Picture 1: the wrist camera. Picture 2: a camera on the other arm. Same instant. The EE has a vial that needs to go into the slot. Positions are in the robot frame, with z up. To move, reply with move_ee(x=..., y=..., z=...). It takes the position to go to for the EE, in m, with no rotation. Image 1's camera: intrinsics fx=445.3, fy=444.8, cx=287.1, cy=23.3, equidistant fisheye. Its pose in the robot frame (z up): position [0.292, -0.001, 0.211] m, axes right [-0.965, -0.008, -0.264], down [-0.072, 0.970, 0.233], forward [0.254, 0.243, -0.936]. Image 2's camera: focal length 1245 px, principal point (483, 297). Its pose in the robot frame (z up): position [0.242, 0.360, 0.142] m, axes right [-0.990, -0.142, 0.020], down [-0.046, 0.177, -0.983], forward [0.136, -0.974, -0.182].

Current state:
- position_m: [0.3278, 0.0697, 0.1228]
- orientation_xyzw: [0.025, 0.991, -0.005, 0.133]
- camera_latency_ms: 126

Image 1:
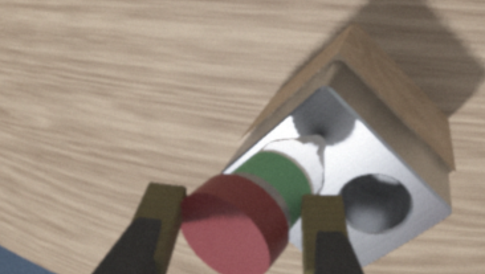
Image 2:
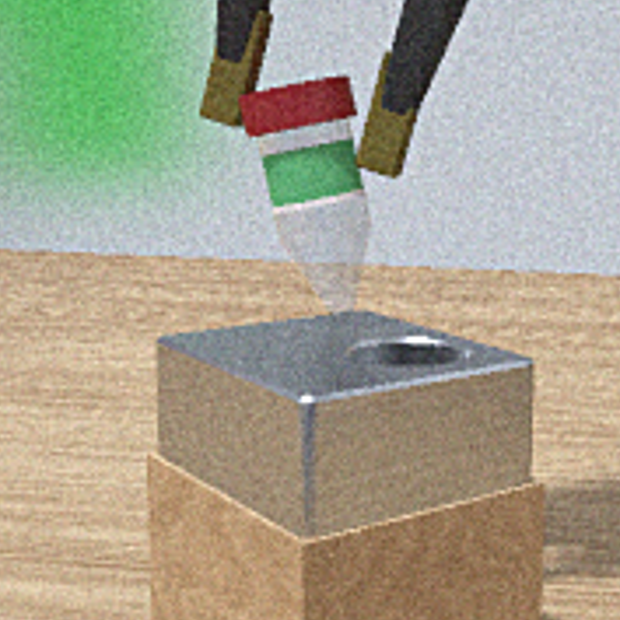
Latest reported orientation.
[0.025, 0.991, -0.005, 0.133]
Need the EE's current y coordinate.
0.0697 m
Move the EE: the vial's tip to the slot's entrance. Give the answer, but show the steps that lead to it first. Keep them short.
Now at [0.3278, 0.0697, 0.1228]
Move by [-0.0209, 0.0252, -0.0028]
x: 0.3278 - 0.0209 = 0.3069
y: 0.0697 + 0.0252 = 0.0949
z: 0.1228 - 0.0028 = 0.1200
=> move_ee(x=0.3069, y=0.0949, z=0.1200)
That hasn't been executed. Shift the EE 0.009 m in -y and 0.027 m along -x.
move_ee(x=0.3008, y=0.0607, z=0.1228)
